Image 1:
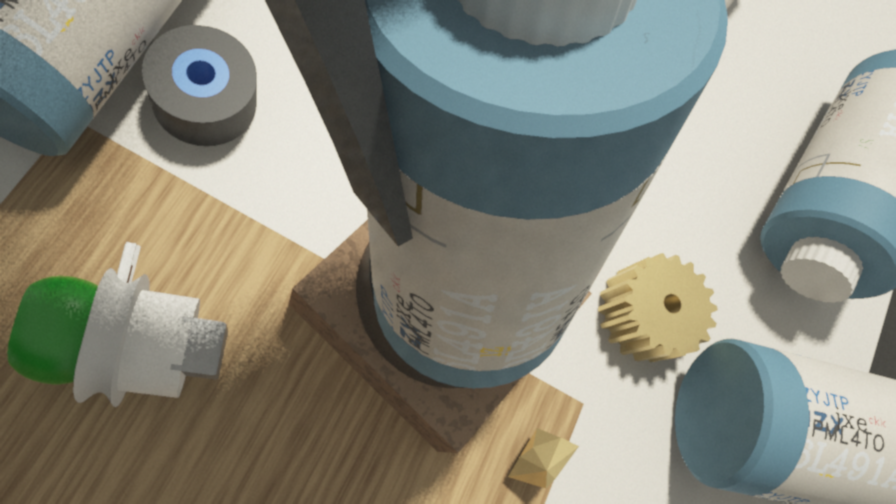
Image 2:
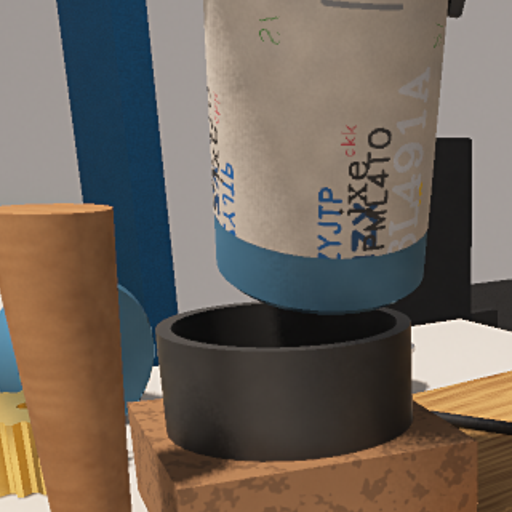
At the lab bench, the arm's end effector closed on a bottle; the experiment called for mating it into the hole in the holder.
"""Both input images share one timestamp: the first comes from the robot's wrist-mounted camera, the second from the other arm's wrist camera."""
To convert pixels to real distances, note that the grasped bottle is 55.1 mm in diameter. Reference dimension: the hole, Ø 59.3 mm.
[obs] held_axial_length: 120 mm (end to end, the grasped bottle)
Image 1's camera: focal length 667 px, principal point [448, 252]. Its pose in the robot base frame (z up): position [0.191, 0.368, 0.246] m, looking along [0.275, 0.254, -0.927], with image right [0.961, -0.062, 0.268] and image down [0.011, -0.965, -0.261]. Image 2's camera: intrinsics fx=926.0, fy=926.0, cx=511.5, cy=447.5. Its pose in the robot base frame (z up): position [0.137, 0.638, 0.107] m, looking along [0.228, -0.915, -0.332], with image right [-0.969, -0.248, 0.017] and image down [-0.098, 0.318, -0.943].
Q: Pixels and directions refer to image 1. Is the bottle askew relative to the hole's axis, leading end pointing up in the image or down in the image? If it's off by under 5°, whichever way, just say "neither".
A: Down

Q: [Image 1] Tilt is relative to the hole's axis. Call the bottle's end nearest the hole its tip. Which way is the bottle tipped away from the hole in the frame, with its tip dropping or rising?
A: dropping

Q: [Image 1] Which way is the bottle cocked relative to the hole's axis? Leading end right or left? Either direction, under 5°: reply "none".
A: Right

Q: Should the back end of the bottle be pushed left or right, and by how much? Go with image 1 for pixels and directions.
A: Right, 12°

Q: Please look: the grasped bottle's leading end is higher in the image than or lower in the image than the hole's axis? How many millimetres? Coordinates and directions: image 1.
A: Lower, 10.5 mm
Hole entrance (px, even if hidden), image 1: [476, 272]
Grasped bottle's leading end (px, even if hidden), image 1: [471, 296]
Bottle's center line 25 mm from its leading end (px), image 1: [481, 254]
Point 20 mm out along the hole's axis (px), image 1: [498, 255]
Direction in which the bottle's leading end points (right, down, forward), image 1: [-0.06, 0.48, 0.87]
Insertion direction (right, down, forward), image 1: [-0.27, 0.26, 0.93]
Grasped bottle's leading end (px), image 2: [322, 269]
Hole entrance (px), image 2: [286, 322]
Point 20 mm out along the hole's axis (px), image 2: [281, 247]
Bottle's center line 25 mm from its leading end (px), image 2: [324, 180]
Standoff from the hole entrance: 13.1 mm
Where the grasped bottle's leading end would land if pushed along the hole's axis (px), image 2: [324, 316]
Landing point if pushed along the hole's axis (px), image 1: [458, 304]

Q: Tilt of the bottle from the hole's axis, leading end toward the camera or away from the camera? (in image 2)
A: Away

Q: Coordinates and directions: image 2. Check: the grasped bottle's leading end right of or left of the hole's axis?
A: Right

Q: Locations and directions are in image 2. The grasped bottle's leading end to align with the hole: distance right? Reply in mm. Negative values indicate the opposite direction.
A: -10.2
